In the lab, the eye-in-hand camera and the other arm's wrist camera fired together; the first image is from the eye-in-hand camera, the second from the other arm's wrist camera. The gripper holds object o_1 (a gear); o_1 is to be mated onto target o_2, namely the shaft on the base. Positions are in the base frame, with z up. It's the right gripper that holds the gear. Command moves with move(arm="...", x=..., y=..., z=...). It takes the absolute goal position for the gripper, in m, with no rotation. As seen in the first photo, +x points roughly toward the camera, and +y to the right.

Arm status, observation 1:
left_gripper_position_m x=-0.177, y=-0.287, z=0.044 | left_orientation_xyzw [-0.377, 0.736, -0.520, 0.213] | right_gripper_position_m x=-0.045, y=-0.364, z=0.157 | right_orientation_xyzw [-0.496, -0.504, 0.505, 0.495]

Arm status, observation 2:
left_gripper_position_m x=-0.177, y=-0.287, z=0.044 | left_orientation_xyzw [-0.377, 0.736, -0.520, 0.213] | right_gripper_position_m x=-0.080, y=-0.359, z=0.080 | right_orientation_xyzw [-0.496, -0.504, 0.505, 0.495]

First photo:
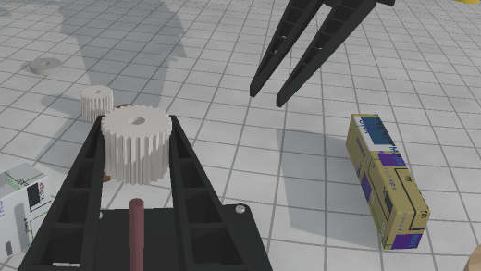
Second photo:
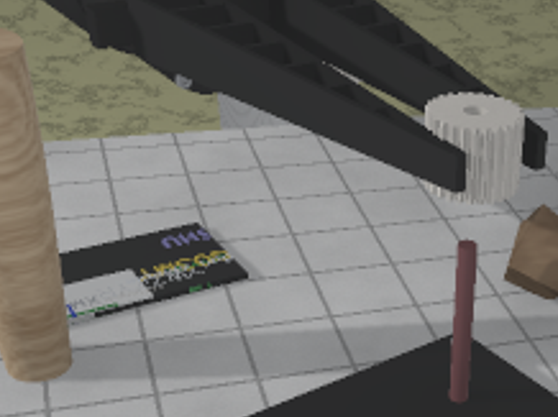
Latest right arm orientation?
[-0.496, -0.504, 0.505, 0.495]
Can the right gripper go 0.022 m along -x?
move(arm="right", x=-0.102, y=-0.359, z=0.080)
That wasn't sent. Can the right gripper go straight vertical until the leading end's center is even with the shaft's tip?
move(arm="right", x=-0.080, y=-0.359, z=0.064)
